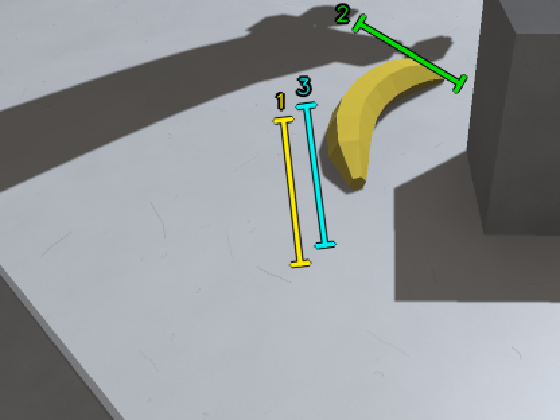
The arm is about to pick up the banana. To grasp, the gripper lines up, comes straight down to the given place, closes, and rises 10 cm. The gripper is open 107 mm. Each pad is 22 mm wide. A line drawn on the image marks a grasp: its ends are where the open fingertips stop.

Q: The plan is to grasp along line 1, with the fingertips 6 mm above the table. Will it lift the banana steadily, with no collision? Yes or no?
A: No
